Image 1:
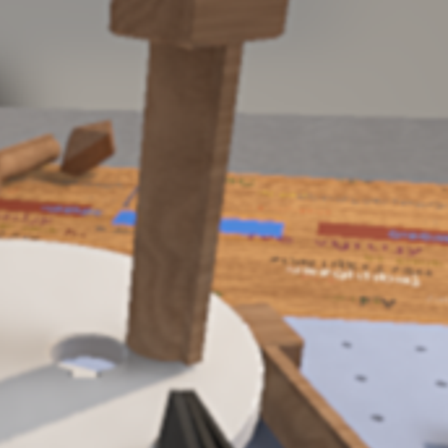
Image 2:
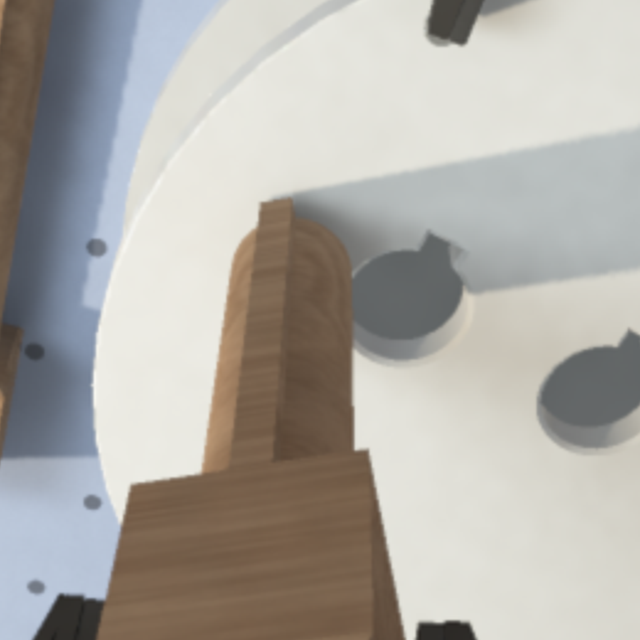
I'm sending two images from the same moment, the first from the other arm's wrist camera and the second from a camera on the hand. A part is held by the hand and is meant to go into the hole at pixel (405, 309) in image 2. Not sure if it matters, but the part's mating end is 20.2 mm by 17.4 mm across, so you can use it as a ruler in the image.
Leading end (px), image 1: (161, 343)
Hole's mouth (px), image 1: (86, 350)
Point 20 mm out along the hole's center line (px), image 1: (86, 275)
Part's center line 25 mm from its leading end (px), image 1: (171, 247)
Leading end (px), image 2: (291, 273)
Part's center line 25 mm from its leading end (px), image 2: (286, 354)
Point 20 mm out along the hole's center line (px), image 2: (414, 379)
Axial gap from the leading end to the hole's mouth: 2 mm
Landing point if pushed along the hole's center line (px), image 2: (291, 267)
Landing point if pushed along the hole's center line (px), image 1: (161, 350)

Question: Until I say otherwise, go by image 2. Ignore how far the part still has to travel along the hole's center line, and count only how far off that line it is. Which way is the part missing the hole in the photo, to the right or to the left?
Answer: It's missing it to the left.

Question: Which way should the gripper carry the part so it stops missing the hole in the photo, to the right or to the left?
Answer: It should carry it to the right.

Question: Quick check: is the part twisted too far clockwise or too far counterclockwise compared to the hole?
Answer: counterclockwise

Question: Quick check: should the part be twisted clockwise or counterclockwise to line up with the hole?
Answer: clockwise

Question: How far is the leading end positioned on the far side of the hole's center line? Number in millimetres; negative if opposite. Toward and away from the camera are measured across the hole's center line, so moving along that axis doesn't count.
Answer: -8

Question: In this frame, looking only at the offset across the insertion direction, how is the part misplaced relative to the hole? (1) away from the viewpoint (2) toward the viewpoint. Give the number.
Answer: 2

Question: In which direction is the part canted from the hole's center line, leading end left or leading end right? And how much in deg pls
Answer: 1° right

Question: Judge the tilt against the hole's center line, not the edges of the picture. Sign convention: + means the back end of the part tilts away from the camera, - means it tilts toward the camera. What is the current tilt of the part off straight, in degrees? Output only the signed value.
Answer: -3
